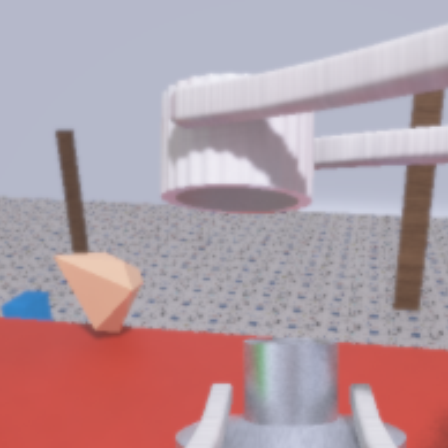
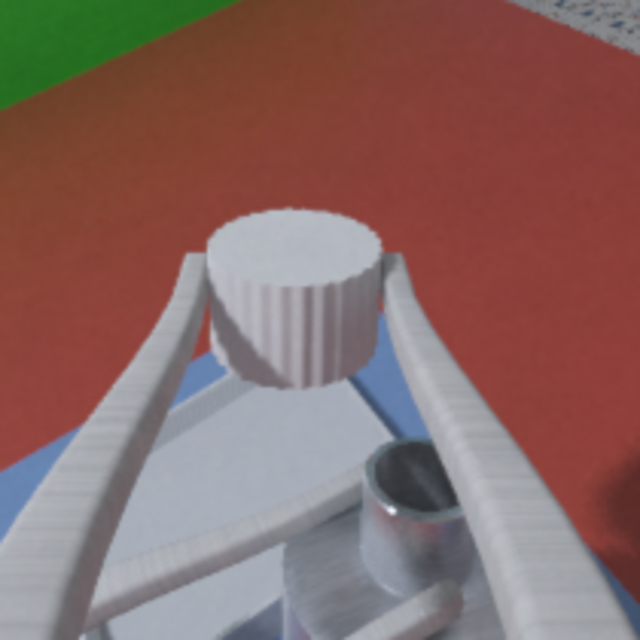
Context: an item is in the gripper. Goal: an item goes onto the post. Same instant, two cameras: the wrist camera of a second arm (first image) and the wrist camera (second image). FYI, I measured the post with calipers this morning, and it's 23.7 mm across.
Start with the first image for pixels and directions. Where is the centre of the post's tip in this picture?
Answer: (290,339)
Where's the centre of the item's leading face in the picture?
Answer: (237,200)
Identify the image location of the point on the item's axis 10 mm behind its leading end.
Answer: (238,152)
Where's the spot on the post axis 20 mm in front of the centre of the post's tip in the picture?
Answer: (290,260)
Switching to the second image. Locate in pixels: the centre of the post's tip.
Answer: (422,475)
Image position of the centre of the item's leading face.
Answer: (294,338)
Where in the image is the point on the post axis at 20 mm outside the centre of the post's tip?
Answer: (429,391)
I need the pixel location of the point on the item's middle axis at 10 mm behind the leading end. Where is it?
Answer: (294,292)
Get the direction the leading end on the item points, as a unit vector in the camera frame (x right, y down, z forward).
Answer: [-0.01, 0.93, 0.37]
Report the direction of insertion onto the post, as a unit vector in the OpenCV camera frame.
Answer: [-0.01, 0.94, 0.35]
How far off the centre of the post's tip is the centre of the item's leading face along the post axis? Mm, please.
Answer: 30.1 mm
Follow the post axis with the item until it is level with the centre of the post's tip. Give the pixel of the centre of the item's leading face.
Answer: (294,465)
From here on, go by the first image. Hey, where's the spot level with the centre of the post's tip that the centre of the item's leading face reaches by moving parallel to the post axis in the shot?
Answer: (237,344)
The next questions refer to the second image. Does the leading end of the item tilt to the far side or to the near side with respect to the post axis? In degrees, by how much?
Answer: 1 degree to the far side
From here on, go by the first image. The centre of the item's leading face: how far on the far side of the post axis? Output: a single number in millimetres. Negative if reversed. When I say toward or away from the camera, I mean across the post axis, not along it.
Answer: -23.0
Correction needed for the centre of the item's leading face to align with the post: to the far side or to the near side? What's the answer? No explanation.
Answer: Far side
